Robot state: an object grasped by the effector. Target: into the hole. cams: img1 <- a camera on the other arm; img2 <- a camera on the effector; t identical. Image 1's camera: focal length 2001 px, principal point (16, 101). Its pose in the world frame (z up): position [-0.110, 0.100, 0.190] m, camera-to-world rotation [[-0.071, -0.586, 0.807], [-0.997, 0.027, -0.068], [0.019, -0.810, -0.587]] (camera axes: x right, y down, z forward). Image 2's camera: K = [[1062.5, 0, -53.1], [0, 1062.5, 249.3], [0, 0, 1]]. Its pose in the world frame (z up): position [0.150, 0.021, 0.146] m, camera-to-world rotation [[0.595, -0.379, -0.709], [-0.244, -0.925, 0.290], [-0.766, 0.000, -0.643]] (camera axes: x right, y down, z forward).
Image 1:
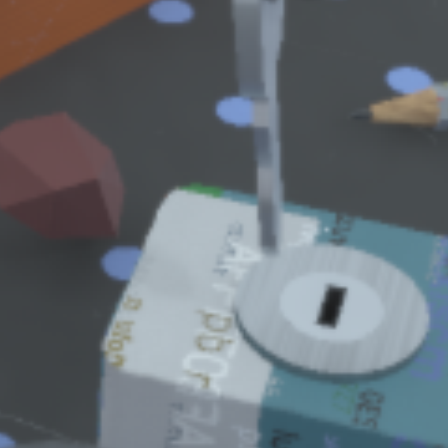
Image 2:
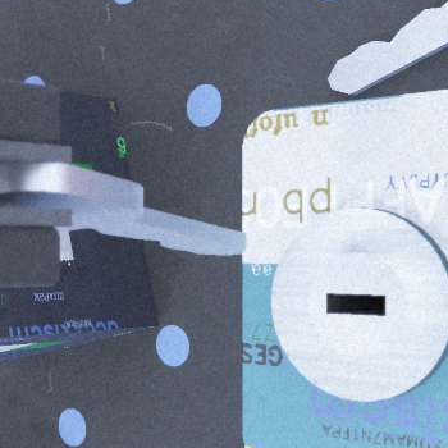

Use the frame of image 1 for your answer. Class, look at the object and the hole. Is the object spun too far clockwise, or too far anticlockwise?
anticlockwise

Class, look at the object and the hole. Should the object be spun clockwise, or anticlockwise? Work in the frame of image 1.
clockwise

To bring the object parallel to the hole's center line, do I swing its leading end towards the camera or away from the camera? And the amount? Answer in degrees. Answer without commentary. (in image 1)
1 degree away

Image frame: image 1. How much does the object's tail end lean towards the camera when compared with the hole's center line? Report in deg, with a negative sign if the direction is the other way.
-1

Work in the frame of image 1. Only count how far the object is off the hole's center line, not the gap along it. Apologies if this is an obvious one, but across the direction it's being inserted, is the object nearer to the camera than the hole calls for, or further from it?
nearer

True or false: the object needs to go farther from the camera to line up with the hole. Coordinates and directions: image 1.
True

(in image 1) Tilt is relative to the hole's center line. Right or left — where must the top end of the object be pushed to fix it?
It must be pushed to the right.

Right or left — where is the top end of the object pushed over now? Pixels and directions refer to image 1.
It is pushed over to the left.
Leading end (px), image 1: (272, 250)
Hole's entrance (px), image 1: (331, 306)
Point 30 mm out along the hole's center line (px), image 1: (359, 120)
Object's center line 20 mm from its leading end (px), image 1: (265, 115)
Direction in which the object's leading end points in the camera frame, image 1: [0.11, 0.83, 0.54]
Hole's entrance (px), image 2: (355, 304)
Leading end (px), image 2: (234, 247)
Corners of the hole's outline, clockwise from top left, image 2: (326, 293), (386, 295), (386, 316), (326, 313)
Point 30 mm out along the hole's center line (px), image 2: (216, 313)
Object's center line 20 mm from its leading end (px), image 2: (133, 223)
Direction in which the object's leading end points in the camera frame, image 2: [0.76, 0.14, 0.64]
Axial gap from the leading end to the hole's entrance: 14 mm
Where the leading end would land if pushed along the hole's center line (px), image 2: (296, 247)
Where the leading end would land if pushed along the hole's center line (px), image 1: (261, 335)
